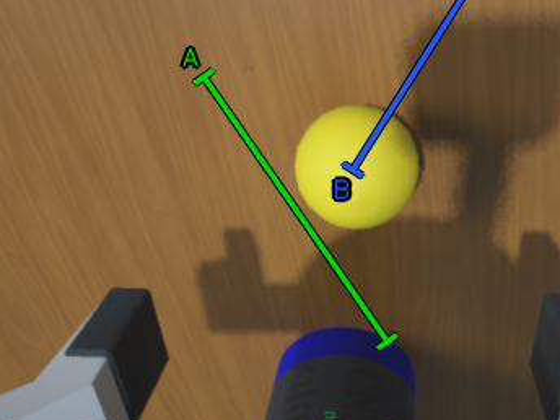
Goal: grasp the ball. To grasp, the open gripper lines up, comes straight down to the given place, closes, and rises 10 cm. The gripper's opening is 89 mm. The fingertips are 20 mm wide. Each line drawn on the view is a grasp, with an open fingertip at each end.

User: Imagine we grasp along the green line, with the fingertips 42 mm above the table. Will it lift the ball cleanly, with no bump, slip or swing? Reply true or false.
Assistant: false
